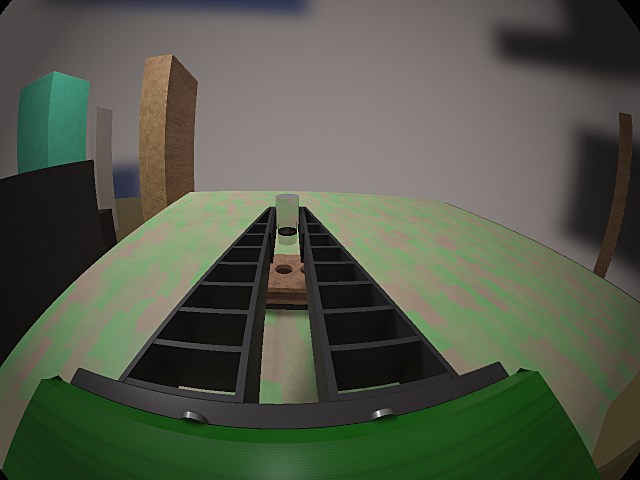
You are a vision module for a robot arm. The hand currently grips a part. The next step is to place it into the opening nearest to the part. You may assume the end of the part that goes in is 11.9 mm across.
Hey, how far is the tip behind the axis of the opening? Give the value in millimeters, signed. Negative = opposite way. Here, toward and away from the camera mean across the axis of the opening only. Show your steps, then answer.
Tip at (287, 241), opening at (284, 269)
Gap along the axis ≈ 22.6 mm
Pushed straight in, it lands at (286, 271)
Its miss has a component of 1.9 px toward the viewer
Scale that way ≈ 0.79 px/mm
Offset = 1.9 / 0.79 = 2.4 mm
Final answer: -2.4
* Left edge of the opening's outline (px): (275, 268)
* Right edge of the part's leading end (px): (296, 241)
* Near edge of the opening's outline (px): (283, 274)
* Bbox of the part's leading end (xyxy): [278, 238, 296, 245]
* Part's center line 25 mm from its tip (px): (287, 204)
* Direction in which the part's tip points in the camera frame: [-0.03, 0.91, 0.41]
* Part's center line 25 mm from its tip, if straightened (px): (288, 204)
